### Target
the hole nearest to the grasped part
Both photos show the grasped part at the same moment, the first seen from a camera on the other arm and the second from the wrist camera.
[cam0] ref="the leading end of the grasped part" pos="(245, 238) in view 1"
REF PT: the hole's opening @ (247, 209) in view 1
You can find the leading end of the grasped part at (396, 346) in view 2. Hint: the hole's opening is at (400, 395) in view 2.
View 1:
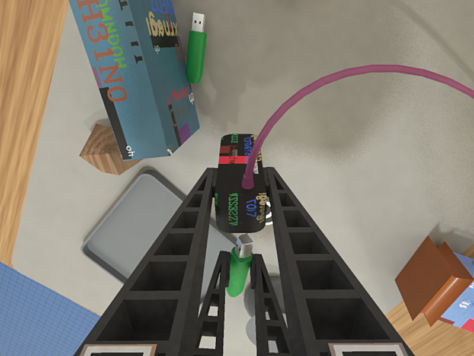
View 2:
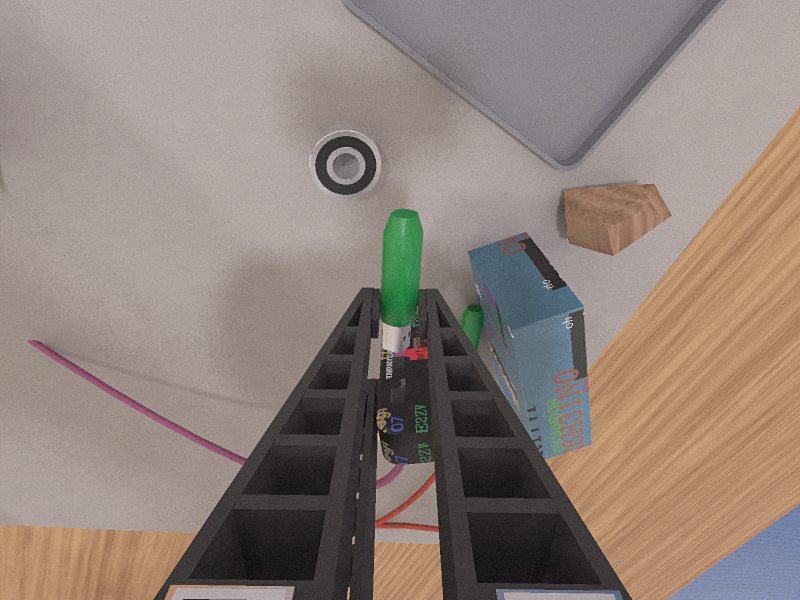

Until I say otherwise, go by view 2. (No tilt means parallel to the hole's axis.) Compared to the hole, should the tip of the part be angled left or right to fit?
Right.
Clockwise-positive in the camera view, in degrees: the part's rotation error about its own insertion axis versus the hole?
29°
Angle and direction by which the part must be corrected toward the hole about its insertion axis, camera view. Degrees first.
29° counterclockwise
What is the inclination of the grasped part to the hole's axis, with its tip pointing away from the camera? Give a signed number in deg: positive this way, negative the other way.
1
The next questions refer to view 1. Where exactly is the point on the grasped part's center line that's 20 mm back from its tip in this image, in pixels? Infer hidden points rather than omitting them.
(239, 262)
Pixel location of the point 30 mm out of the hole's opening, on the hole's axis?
(247, 248)
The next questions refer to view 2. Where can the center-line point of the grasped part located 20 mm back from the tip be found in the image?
(399, 297)
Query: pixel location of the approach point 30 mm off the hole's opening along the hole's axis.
(390, 327)
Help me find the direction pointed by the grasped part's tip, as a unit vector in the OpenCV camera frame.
[-0.05, 0.88, 0.48]
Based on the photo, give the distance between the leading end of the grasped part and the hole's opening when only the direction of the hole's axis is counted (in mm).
22.0
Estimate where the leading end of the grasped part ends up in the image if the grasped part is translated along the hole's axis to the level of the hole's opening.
(404, 394)
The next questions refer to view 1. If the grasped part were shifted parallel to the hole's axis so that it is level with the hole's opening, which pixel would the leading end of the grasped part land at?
(245, 209)
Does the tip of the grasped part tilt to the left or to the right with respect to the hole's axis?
right
